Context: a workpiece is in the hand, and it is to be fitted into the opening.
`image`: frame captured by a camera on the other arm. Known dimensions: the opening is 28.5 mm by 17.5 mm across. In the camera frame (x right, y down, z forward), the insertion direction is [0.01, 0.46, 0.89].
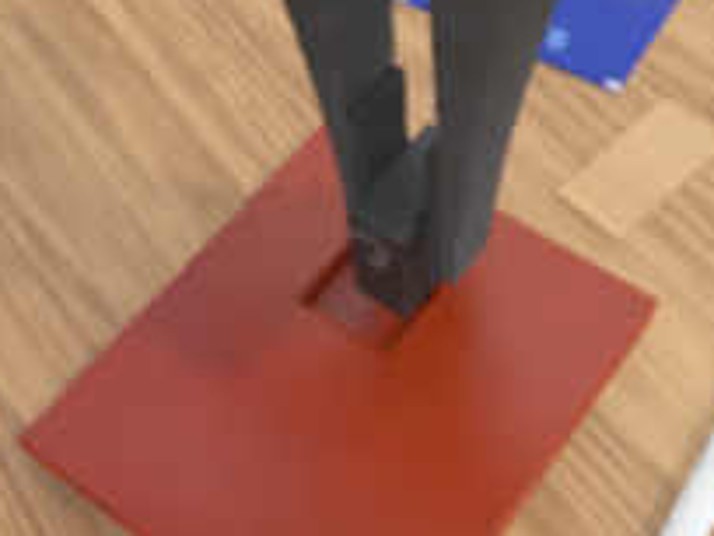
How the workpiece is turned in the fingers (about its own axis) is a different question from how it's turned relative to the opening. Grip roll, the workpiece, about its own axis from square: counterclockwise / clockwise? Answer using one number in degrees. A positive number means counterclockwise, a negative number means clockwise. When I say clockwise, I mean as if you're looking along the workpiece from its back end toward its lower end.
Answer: -1
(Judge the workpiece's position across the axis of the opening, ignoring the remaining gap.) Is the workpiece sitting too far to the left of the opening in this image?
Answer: No
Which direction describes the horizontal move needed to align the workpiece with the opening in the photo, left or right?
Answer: Left
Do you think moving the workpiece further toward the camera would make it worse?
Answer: Yes
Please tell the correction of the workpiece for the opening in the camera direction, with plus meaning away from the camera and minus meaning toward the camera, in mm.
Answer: +1.6 mm
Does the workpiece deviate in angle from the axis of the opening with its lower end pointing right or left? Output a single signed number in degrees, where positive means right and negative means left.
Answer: 0
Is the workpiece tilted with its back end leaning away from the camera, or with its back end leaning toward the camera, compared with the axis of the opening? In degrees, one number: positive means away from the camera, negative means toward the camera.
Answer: 0
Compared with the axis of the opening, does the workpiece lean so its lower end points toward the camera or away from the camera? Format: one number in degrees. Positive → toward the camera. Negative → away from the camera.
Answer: 0
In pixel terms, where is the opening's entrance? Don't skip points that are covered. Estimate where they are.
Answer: (392, 266)
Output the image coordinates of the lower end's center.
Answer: (418, 263)
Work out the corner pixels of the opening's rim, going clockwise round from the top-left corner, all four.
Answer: (399, 190), (478, 235), (383, 350), (302, 298)
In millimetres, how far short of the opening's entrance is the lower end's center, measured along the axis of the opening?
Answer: 3.0 mm
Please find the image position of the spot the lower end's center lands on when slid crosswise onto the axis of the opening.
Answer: (391, 257)
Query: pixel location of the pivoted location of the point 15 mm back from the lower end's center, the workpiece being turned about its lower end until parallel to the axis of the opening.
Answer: (416, 213)
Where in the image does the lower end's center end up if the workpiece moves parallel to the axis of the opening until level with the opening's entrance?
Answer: (418, 273)
